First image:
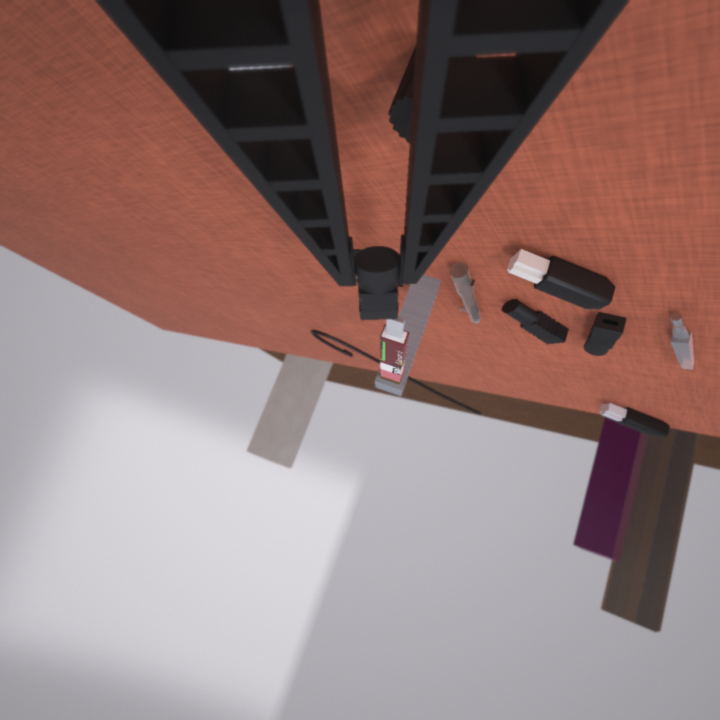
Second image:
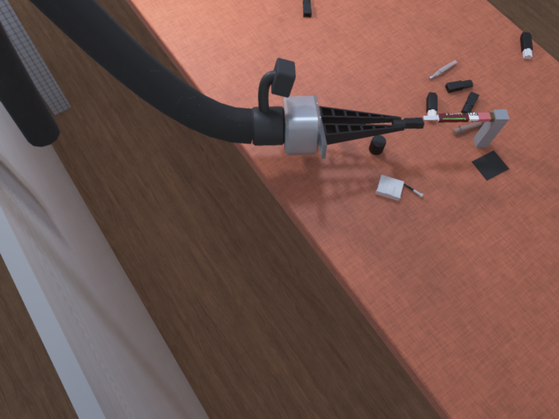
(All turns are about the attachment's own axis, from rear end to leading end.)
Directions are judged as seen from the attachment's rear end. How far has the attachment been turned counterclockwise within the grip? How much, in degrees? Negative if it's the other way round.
0
